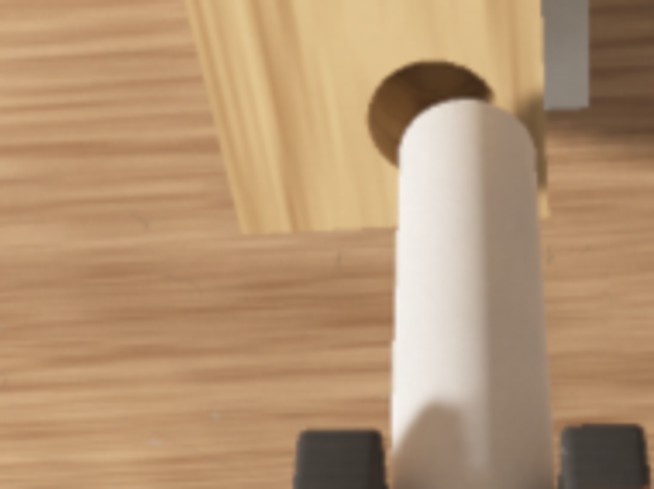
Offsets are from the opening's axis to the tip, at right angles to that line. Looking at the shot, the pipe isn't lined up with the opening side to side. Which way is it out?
Right

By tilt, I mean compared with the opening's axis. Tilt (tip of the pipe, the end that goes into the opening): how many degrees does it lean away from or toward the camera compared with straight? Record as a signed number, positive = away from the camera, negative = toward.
-2°

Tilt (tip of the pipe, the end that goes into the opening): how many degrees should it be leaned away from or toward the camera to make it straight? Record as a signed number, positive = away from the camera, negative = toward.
2°
